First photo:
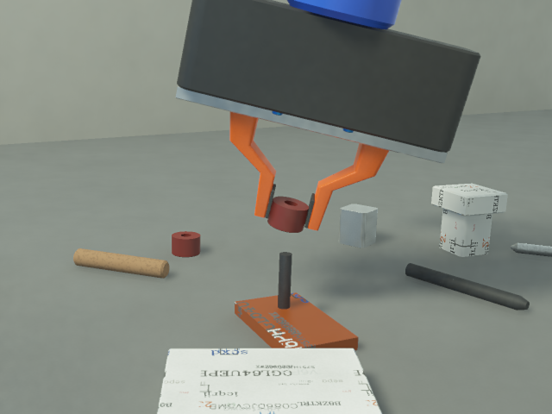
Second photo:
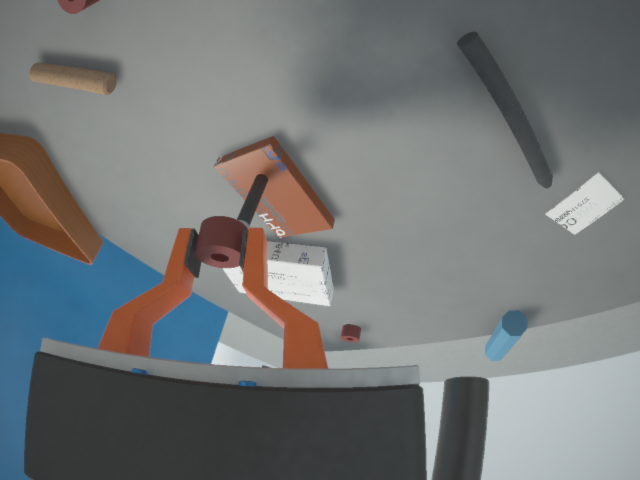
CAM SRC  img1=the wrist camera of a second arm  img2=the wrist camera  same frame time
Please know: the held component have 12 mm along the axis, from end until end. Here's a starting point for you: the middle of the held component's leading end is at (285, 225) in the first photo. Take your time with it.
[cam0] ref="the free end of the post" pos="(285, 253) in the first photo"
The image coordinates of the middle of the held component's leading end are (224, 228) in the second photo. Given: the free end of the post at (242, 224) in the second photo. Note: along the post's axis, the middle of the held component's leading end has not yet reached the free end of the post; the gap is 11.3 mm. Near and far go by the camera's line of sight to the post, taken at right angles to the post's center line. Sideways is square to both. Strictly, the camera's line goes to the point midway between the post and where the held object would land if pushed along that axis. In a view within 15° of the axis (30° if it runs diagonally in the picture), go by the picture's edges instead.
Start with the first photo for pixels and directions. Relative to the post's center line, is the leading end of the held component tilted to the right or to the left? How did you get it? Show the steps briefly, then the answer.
Leading end at (285, 225)
10 mm back along its center line: (289, 207)
If it were straight, that would be at (285, 206)
The difference has a component of 3.9 px to the right
At about 1.98 px/mm, that's 3.9 / 1.98 = 2.0 mm
Its rear end leans asin(2.0 / 10) = 12° that way, so its leading end points to the left
=> Left

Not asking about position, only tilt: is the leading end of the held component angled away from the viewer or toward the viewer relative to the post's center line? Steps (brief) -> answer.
If it were straight, the held component would be seen about 75° from end-on
It's seen about 70° from end-on
Its rear end leans 75 - 70 = 5° toward the viewer, so its leading end points away from the viewer
=> Away

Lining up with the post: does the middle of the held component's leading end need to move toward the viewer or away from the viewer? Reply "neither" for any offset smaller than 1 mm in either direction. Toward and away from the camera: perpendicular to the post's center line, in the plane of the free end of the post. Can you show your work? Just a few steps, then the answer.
The first photo: leading end at (285, 225), post at (285, 253)
The second photo: leading end at (224, 228), post at (242, 224)
Let g be the gap along the axis, d the offset away from the first photo's camera, and s the offset to the right in the first photo
s ≈ -0.9 mm
In the first photo it looks 14.3 mm out along the axis: 0.95 g + 0.3 d = 14.3
In the second photo it looks 4.2 mm out along the axis: 0.85 g - 0.48 d - 0.22 s = 4.2
Solving: g = 11.3 mm, d = 11.7 mm
=> Toward
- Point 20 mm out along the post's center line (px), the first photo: (287, 214)
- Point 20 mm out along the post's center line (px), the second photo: (226, 264)
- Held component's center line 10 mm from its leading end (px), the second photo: (220, 252)
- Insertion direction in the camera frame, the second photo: [0.20, -0.81, 0.55]
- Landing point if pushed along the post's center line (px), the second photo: (234, 206)
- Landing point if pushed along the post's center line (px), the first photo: (284, 246)

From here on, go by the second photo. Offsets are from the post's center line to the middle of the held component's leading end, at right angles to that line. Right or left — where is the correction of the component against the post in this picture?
Right

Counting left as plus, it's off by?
6.0 mm
